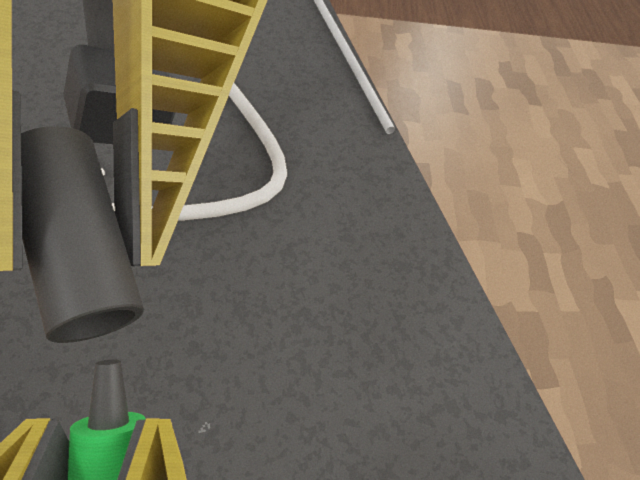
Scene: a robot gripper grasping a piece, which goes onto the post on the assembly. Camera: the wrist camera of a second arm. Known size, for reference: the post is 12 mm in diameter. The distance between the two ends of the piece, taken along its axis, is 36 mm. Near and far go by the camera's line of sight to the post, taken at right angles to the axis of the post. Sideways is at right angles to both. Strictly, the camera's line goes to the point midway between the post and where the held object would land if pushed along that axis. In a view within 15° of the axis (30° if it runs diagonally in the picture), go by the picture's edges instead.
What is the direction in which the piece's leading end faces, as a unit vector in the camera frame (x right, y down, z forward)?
[0.38, 0.88, -0.29]

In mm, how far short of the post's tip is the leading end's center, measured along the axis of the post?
3.8 mm

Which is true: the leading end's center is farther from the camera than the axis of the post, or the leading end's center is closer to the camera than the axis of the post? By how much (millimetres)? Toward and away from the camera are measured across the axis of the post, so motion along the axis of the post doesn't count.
12.7 mm farther

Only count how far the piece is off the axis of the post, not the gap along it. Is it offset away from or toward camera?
Away

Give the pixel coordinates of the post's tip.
[108, 362]

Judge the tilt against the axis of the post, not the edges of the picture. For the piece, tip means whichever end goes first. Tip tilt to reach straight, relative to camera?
25° away from the camera.

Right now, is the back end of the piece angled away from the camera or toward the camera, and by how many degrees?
Away from the camera, 25 degrees

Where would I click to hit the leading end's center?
[97, 325]

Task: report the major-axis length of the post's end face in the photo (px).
25

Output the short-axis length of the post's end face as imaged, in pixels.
5

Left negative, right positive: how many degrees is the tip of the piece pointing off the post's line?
13°

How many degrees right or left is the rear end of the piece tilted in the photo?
13° left.

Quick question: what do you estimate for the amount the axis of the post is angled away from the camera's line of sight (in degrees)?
78
